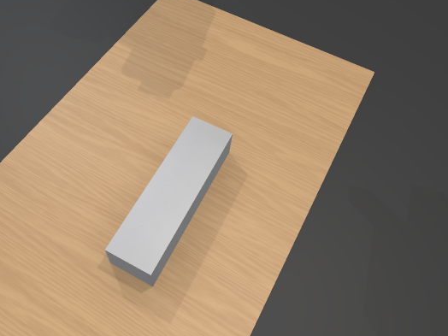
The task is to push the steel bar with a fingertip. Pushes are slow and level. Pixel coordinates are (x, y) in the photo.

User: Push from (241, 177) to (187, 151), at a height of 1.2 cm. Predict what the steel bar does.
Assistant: It slides, and turns counterclockwise by about 25° (seen from above).
